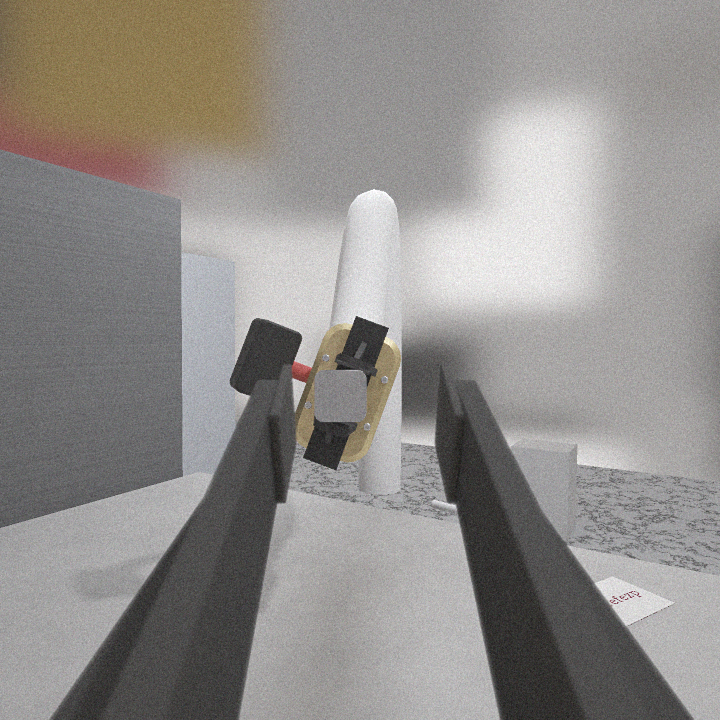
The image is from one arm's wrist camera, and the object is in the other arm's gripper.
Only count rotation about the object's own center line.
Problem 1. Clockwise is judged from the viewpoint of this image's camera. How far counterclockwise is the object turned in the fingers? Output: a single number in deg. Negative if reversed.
20
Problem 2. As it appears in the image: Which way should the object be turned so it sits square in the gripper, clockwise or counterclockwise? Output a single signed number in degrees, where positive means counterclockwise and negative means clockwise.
-20
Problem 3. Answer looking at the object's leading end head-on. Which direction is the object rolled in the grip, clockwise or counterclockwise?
counterclockwise
